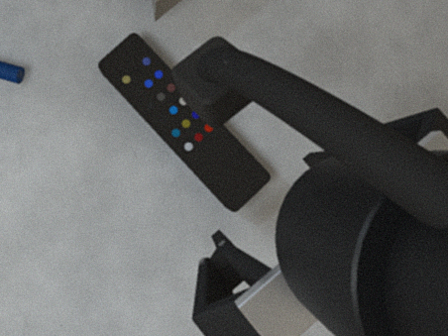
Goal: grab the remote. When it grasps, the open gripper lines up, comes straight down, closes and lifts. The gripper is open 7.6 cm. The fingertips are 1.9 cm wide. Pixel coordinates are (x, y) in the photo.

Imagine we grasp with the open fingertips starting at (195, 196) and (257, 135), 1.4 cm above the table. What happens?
It's held firmly, and lifts cleanly.
